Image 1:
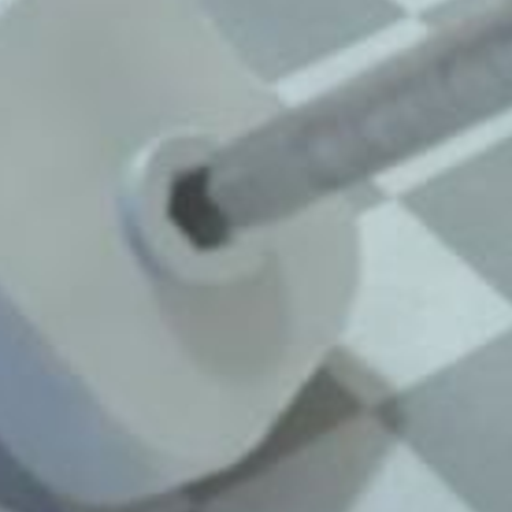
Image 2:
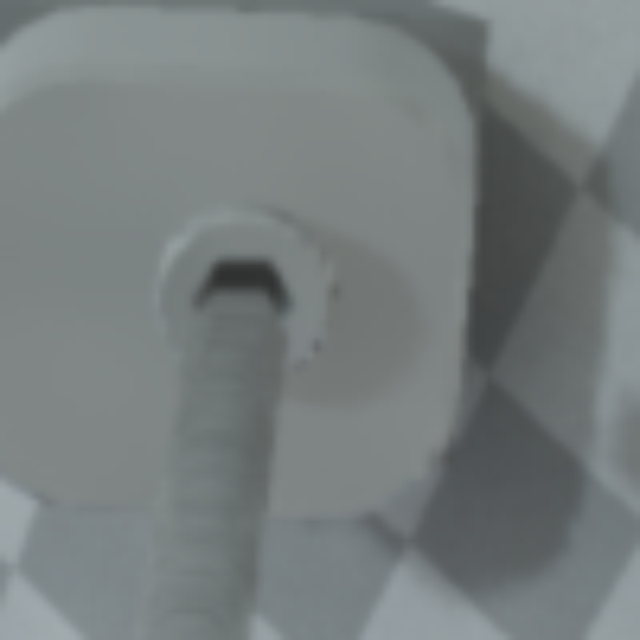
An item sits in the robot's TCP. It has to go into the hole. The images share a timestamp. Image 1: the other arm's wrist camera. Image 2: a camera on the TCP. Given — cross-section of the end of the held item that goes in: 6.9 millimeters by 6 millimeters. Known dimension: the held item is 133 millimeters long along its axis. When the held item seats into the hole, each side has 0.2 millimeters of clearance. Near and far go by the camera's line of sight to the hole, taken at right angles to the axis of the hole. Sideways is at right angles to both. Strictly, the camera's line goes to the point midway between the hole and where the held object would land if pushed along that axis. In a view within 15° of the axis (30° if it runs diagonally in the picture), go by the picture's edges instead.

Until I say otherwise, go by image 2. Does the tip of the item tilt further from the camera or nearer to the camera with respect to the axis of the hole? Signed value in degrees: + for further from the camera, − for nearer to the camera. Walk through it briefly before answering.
Tip at [239, 330]
30 mm back along its center line: [208, 536]
If it were straight, that would be at [208, 535]
The difference has a component of 1.1 px further from the camera
At about 14.84 px/mm, that's 1.1 / 14.84 = 0.1 mm
Its back end leans asin(0.1 / 30) = 0° that way
Answer: 0
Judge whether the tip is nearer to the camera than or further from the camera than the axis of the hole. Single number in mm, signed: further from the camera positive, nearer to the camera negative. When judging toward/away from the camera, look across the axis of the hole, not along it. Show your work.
Image 2: tip at [239, 330], hole at [243, 303]
Image 1: tip at [239, 189], hole at [204, 207]
Let g be the gap along the axis, d the offset away from image 2's camera, and s the offset to the right in image 2
s ≈ 0.0 mm
In image 2 it looks 1.8 mm out along the axis: 0.4 g + 0.92 d = 1.8
In image 1 it looks 2.8 mm out along the axis: 0.66 g - 0.74 d + 0.15 s = 2.8
Solving: g = 4.3 mm, d = 0.1 mm
Answer: 0.1
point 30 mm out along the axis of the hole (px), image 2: [213, 502]
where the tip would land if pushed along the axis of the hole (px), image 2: [243, 304]
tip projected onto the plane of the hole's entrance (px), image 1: [204, 207]
